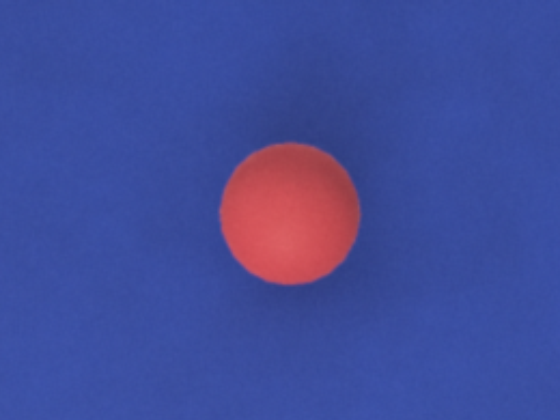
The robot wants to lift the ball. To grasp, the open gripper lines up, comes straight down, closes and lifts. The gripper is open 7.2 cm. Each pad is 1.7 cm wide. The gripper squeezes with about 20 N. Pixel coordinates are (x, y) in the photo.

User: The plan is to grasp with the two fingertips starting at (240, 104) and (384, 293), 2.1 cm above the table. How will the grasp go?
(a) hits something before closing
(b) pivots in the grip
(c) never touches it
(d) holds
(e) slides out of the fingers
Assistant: d
